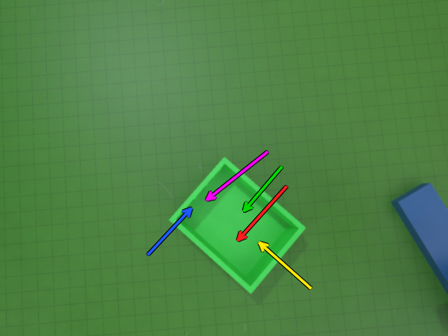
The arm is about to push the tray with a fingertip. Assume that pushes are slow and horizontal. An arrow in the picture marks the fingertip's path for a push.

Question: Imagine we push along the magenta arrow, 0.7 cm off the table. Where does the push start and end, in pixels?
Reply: From (267, 152) to (207, 199)

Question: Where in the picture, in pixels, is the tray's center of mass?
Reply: (235, 221)

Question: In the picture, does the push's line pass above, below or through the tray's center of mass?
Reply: Above it

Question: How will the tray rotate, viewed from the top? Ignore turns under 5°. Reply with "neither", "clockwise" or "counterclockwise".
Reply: counterclockwise
